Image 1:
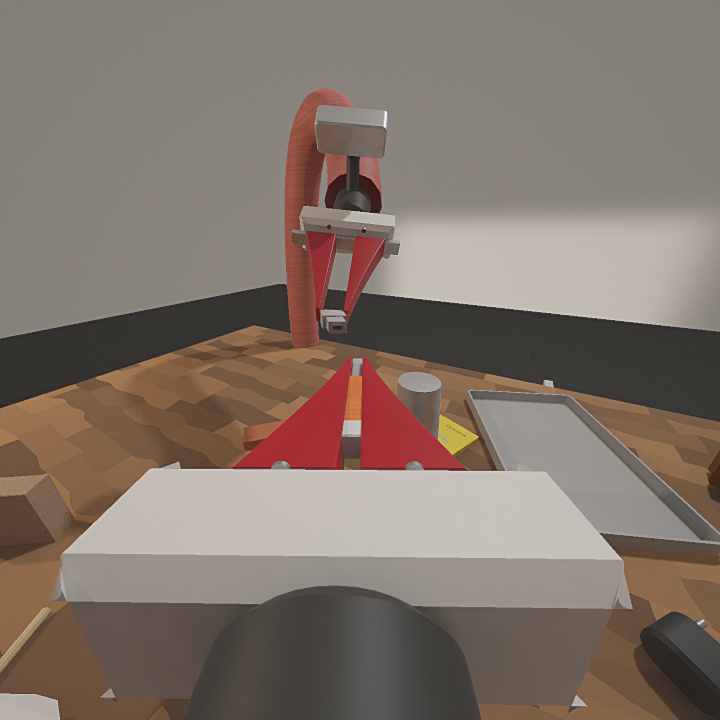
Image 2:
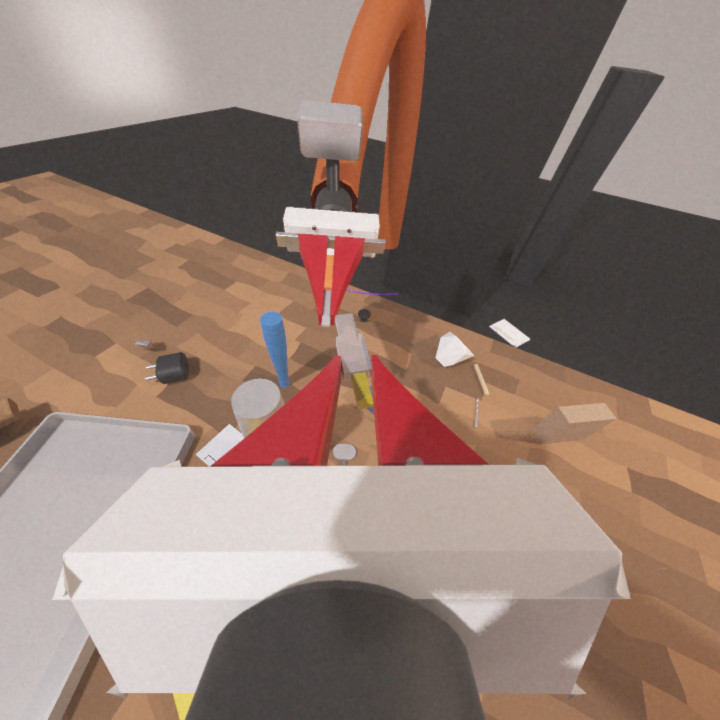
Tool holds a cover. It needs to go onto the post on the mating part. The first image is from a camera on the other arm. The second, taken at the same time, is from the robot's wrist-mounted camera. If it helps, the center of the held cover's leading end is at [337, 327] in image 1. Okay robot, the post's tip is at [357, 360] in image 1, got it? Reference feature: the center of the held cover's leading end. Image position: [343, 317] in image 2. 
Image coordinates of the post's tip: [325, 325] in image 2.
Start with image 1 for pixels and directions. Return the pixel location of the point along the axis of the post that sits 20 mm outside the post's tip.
[358, 351]

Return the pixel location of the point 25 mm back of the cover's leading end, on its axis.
[333, 320]

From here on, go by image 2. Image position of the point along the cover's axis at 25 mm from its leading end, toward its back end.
[350, 346]

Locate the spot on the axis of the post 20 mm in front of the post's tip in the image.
[324, 346]

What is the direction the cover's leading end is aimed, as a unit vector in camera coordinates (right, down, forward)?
[-0.21, -0.82, 0.53]

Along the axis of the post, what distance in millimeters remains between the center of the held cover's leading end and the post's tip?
9 mm

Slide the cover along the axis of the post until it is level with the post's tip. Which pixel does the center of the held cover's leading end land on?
[344, 308]

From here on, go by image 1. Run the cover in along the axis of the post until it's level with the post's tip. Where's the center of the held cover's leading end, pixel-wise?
[336, 330]

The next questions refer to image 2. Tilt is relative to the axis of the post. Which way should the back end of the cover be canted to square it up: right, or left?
It should be canted left.

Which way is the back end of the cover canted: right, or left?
It's canted right.

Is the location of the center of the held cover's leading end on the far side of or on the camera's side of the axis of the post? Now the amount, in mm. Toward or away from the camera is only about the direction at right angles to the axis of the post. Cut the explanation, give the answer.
20 mm to the camera's side

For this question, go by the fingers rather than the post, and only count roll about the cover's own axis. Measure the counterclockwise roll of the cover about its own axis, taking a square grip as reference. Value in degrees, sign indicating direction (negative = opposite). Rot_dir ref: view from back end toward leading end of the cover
-5

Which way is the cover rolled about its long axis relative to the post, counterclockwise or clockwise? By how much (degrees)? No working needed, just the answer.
1° counterclockwise

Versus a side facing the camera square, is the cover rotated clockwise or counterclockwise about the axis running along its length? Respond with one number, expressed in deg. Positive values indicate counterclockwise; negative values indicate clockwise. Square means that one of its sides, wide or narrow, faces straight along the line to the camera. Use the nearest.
-11

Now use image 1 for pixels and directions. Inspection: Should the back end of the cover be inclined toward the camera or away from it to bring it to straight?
The back end should be inclined 3° toward the camera.

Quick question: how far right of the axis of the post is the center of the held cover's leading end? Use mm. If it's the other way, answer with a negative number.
-17
